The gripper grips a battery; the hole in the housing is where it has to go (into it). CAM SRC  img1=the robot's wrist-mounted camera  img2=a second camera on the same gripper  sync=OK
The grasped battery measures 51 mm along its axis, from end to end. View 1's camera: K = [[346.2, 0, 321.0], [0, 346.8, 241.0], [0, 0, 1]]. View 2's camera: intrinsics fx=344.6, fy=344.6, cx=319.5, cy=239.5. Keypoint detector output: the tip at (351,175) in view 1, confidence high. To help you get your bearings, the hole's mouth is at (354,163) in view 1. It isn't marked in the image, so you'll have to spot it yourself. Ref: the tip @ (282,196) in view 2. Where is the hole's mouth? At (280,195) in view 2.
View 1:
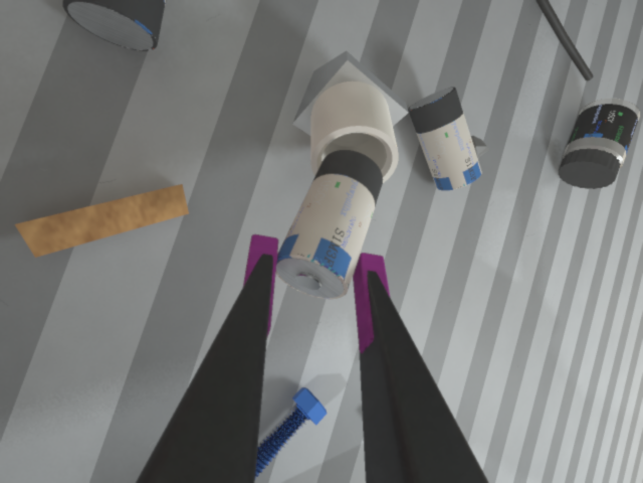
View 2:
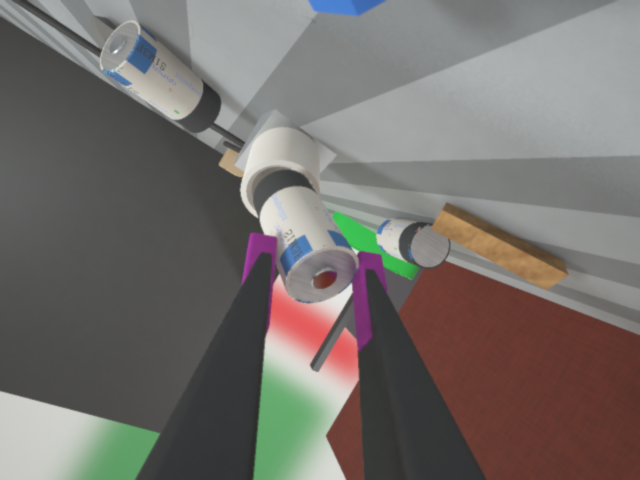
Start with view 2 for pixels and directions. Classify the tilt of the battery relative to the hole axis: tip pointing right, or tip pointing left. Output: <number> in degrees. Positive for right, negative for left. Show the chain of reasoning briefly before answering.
Tip at (282,196)
50 mm back along its center line: (323,277)
If it were straight, that would be at (271,287)
The difference has a component of 49.9 px right
At about 3.06 px/mm, that's 49.9 / 3.06 = 16.3 mm
Its rear end leans asin(16.3 / 50) = 19° that way, so its tip points left
Answer: -19

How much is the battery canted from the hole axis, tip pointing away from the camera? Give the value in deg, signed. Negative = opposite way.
5

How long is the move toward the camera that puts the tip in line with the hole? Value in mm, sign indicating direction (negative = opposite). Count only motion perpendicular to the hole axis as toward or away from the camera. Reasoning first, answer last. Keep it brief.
View 2: tip at (282,196), hole at (280,195)
View 1: tip at (351,175), hole at (354,163)
Let g be the gap along the axis, d the offset away from view 2's camera, and s the offset to the right in view 2
s ≈ 0.9 mm
In view 2 it looks 0.3 mm out along the axis: 0.59 g + 0.81 d = 0.3
In view 1 it looks 4.5 mm out along the axis: 0.67 g - 0.7 d - 0.24 s = 4.5
Solving: g = 4.2 mm, d = -2.7 mm
Answer: -2.7
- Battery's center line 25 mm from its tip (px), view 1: (332,221)
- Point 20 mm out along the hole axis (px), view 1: (358,199)
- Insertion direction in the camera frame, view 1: [-0.02, -0.81, 0.58]
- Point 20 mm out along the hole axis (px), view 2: (277,224)
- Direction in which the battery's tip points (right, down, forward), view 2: [-0.35, -0.62, 0.70]
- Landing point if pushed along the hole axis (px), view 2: (283,190)
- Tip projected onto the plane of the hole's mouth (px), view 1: (350,167)

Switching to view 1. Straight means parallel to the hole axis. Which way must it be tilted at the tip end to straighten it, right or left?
left

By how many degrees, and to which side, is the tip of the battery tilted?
20° to the right
